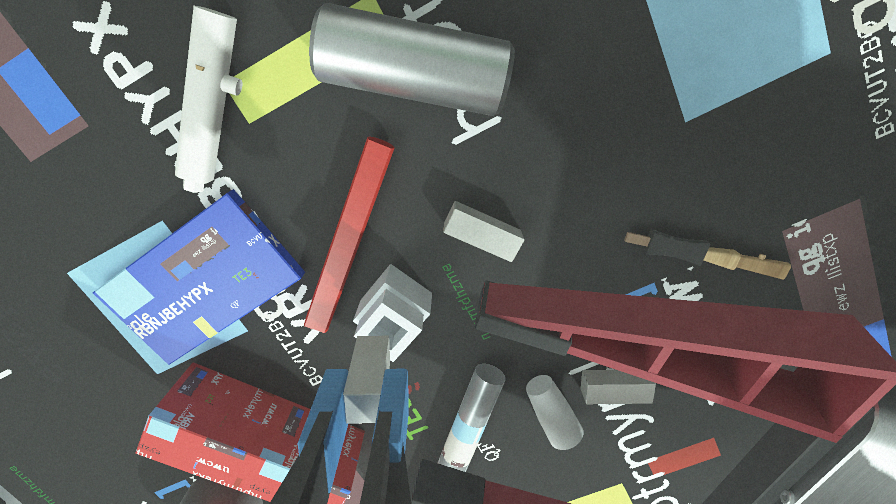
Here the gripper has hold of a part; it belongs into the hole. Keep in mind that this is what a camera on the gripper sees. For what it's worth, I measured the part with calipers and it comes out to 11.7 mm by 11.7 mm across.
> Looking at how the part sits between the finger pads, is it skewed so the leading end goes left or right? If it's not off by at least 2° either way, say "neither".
neither

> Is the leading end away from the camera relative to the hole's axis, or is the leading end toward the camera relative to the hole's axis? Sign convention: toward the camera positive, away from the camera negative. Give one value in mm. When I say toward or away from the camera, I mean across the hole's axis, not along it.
4.1

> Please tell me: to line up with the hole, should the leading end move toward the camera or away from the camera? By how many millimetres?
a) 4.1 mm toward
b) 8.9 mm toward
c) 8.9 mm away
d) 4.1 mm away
d

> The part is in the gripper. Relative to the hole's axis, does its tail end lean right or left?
right

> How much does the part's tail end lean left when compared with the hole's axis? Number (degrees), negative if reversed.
-3

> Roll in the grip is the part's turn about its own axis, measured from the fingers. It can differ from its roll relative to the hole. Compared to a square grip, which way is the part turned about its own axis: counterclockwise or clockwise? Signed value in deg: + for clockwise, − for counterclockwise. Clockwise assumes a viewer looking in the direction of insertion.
0

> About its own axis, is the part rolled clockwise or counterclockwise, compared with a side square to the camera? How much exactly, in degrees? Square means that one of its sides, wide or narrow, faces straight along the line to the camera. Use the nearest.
counterclockwise, 11°

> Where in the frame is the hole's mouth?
(387, 333)

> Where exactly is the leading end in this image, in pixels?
(374, 348)

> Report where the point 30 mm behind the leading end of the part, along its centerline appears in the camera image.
(364, 403)

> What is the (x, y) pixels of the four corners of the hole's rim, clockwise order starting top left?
(384, 315), (408, 331), (391, 350), (367, 335)

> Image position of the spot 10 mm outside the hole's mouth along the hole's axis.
(384, 347)

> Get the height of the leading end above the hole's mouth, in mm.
18.5 mm

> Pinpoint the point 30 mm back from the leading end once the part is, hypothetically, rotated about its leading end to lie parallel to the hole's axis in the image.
(359, 402)

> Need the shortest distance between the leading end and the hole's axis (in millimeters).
5.6 mm
